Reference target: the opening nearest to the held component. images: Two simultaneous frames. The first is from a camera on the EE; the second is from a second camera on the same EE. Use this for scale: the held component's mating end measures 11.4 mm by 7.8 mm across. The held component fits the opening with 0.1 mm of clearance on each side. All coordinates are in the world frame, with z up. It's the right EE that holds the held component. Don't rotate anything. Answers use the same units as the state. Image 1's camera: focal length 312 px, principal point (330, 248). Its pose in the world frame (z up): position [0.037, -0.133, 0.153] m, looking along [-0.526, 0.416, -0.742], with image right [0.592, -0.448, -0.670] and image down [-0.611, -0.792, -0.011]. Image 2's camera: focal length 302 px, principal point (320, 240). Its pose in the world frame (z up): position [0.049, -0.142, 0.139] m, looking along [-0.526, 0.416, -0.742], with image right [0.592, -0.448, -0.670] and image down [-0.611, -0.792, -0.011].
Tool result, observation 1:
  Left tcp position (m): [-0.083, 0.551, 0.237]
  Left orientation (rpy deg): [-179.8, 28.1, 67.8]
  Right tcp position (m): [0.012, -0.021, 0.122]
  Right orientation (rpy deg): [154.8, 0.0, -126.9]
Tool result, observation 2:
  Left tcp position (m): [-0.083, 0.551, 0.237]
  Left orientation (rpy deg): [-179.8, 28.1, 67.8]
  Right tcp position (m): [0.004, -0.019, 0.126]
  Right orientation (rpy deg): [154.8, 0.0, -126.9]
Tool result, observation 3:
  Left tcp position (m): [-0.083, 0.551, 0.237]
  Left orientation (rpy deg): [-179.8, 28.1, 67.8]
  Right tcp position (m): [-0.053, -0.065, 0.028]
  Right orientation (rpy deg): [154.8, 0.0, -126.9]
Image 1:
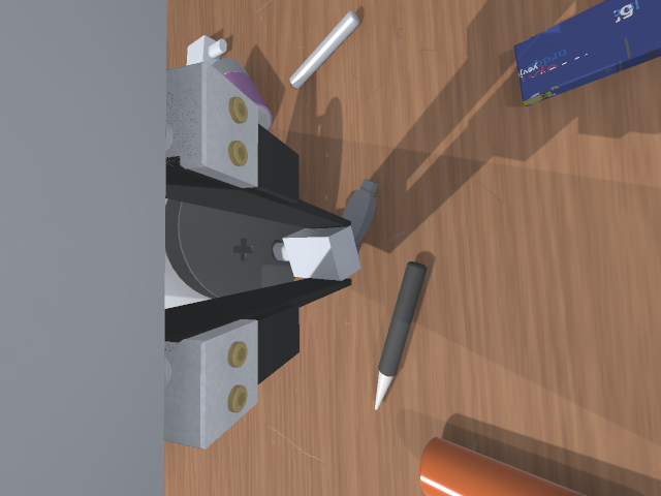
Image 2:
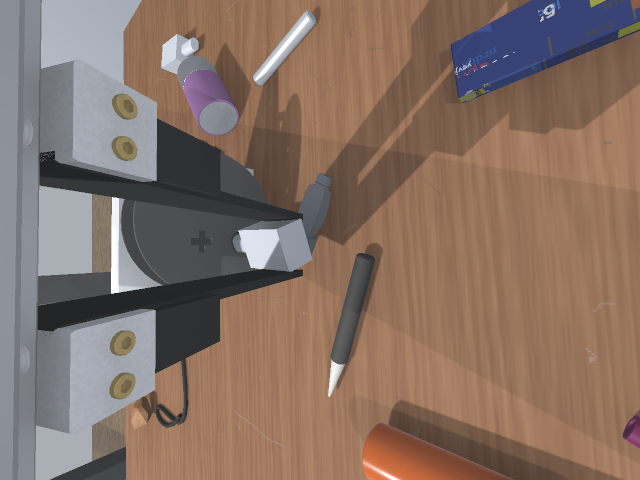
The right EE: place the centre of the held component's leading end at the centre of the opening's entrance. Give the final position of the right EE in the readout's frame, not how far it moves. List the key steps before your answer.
Now at [-0.053, -0.065, 0.028]
Move by [-0.001, 0.002, -0.001]
x: -0.053 - 0.001 = -0.054
y: -0.065 + 0.002 = -0.063
z: 0.028 - 0.001 = 0.027
Answer: [-0.054, -0.063, 0.027]

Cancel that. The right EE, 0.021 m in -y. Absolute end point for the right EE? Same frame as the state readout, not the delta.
[-0.053, -0.086, 0.028]
